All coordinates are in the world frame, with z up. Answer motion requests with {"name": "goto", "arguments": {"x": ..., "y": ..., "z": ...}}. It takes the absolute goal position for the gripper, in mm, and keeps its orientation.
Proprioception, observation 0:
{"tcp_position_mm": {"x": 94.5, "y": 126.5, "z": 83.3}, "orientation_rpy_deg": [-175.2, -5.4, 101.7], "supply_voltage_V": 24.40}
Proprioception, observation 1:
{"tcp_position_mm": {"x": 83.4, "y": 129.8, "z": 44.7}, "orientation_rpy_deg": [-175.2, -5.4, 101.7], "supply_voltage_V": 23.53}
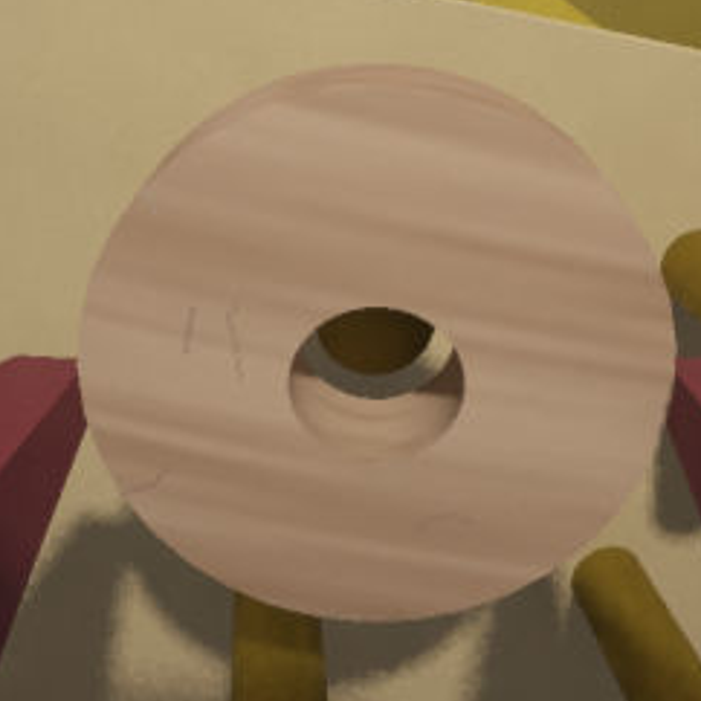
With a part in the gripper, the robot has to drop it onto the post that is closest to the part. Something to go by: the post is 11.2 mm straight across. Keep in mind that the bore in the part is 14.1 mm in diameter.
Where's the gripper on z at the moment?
44.7 mm

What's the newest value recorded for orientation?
[-175.2, -5.4, 101.7]

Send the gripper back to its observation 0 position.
{"name": "goto", "arguments": {"x": 94.5, "y": 126.5, "z": 83.3}}
